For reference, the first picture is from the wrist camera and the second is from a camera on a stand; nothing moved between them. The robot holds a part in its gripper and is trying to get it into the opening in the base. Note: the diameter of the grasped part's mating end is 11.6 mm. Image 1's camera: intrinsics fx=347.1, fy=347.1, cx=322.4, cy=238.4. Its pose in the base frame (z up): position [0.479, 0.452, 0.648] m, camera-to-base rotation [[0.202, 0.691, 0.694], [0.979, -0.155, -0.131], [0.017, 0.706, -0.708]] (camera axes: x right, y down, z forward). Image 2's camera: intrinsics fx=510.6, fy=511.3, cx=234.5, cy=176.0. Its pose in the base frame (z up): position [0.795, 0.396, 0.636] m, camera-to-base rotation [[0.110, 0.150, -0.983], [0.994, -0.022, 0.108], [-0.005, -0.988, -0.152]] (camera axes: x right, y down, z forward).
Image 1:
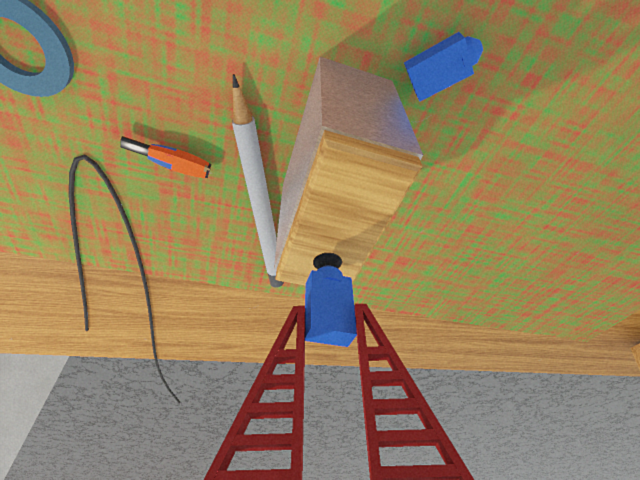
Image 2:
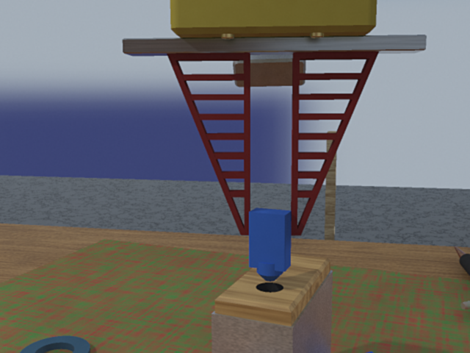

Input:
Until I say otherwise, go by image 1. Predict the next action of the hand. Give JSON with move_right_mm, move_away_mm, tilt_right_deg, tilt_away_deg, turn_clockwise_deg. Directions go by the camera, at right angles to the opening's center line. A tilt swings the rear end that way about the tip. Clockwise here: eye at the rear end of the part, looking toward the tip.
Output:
{"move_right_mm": -0.1, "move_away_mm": 0.0, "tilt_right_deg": 0, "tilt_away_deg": 0, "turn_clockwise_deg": 0}
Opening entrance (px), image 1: (327, 262)
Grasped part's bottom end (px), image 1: (327, 269)
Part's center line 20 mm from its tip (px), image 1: (329, 311)
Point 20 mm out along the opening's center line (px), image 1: (328, 303)
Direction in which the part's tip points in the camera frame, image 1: [-0.02, -0.71, 0.71]
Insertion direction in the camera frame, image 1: [-0.02, -0.71, 0.71]
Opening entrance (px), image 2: (269, 287)
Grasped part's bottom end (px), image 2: (269, 279)
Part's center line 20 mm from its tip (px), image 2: (270, 234)
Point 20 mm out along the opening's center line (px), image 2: (269, 242)
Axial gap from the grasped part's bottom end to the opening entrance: 3.5 mm
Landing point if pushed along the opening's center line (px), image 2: (269, 287)
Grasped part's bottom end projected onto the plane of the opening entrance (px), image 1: (327, 262)
